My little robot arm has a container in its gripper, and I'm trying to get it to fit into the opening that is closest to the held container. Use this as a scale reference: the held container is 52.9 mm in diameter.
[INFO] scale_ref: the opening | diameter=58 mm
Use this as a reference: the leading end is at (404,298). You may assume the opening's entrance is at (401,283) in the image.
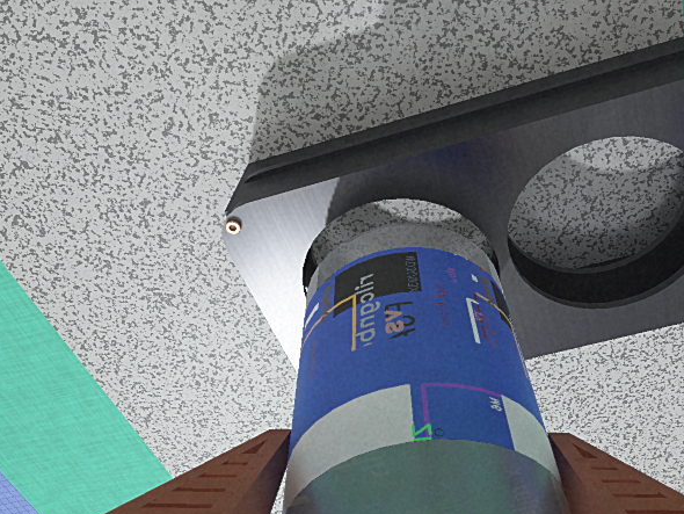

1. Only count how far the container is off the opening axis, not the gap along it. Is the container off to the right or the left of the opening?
It's off to the right.

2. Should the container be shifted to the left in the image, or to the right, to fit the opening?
It should be shifted to the left.

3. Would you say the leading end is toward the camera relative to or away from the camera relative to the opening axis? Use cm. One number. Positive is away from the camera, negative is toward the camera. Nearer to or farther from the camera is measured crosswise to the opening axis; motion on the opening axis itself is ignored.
-0.34

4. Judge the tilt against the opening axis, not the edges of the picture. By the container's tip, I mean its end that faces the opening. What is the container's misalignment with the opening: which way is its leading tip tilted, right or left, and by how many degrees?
Left, 4 degrees

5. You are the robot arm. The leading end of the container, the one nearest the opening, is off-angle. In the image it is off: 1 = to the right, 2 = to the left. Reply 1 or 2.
2
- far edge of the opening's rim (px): (400,355)
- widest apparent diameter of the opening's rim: 198 px
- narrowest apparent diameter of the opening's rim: 155 px
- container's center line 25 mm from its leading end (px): (410,369)
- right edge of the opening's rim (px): (500,284)
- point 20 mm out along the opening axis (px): (401,332)
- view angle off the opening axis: 39°
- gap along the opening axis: 1.06 cm
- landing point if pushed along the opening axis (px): (404,274)
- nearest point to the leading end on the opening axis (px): (401,308)
